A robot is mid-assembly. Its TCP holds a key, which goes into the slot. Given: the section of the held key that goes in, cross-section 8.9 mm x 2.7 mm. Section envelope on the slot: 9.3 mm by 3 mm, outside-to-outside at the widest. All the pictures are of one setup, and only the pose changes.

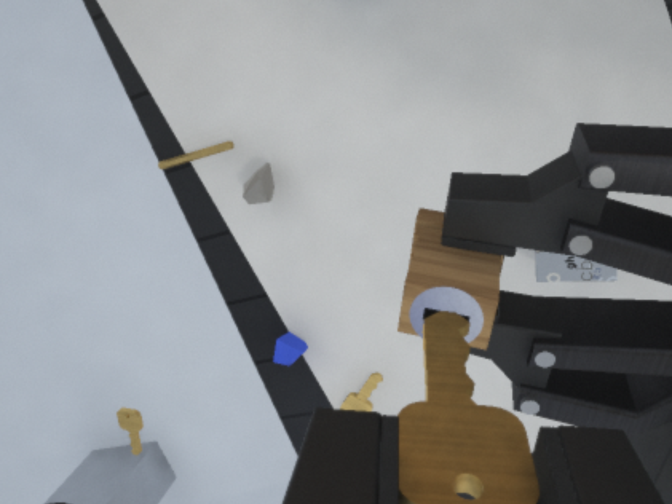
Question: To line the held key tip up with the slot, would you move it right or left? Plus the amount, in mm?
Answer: 0.2 mm left
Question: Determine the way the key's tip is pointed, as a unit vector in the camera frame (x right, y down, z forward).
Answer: [0.04, -0.50, 0.87]

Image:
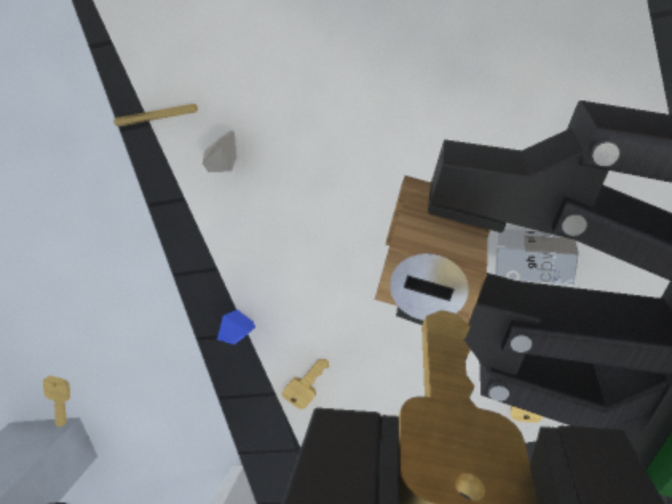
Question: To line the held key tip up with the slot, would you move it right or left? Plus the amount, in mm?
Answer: 4.0 mm left
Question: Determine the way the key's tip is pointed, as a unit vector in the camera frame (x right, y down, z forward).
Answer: [0.04, -0.50, 0.87]

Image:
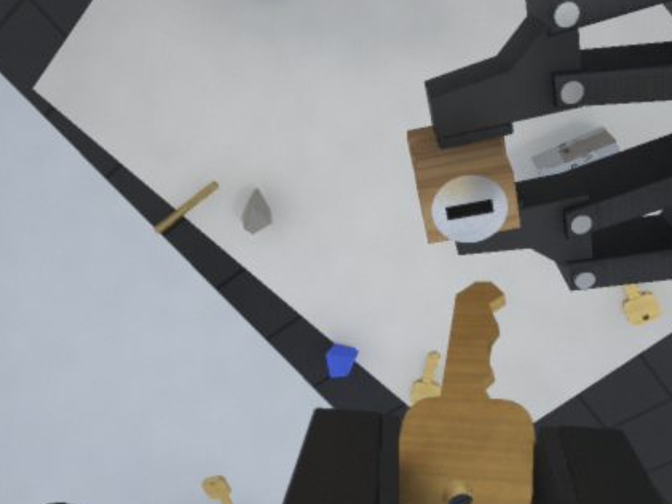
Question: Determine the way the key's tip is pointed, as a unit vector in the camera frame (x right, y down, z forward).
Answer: [0.21, -0.68, 0.70]

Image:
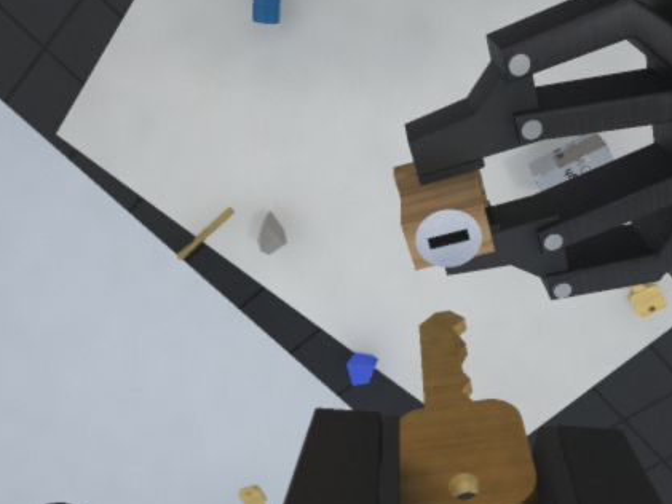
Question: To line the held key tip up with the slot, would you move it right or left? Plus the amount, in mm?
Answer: 3.0 mm right
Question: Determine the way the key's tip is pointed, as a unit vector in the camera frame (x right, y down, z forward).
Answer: [0.03, -0.49, 0.87]
